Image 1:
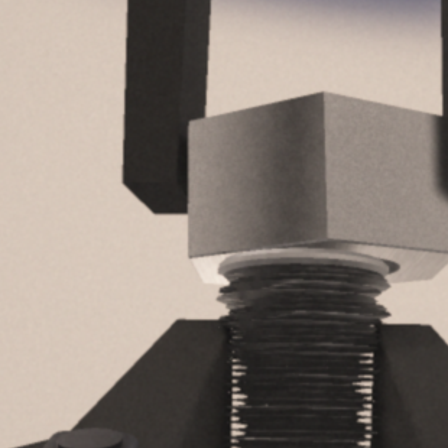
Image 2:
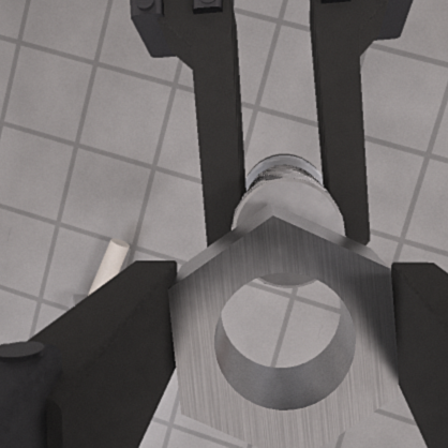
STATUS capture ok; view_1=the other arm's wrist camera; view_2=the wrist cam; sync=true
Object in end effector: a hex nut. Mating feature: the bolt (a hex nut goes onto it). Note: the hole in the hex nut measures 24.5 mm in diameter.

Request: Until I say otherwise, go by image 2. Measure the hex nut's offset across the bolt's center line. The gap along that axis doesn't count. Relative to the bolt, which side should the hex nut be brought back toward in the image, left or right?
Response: Right

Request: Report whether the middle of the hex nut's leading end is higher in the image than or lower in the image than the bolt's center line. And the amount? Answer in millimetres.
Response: 15.4 mm lower
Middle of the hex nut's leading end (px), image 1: (320, 269)
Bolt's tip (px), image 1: (303, 263)
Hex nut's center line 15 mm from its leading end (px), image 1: (318, 176)
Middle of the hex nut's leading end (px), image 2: (280, 309)
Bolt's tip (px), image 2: (288, 234)
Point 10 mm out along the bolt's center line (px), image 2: (289, 242)
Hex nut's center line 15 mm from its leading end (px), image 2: (283, 332)
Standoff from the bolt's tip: 1.8 mm
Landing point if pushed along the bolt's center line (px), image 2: (280, 307)
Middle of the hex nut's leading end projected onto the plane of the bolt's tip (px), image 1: (320, 281)

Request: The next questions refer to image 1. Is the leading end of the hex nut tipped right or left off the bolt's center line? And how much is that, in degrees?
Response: 2° right

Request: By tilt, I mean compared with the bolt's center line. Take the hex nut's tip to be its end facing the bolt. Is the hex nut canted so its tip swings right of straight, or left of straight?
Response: Right
